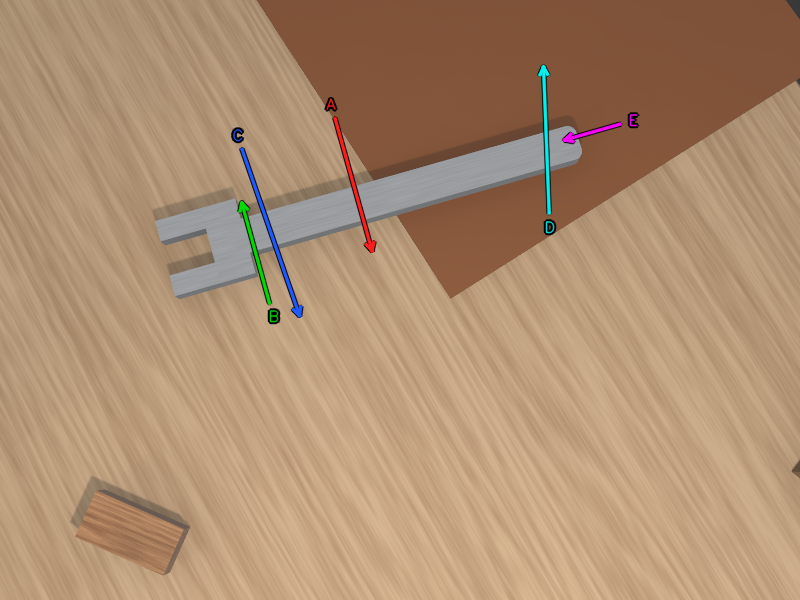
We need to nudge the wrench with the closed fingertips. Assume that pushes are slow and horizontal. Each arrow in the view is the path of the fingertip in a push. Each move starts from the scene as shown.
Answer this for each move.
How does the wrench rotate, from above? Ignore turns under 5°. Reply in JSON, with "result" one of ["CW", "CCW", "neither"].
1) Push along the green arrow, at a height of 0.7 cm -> {"result": "CW"}
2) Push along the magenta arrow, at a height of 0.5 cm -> {"result": "neither"}
